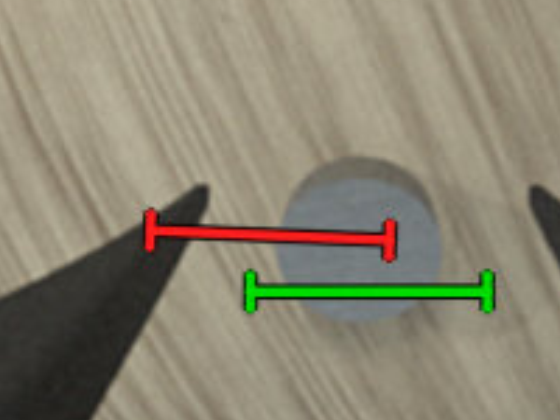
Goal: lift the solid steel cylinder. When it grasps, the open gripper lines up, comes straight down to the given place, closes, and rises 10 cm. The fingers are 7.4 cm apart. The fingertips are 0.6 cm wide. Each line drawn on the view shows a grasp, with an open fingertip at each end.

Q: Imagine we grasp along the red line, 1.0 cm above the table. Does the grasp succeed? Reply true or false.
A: false
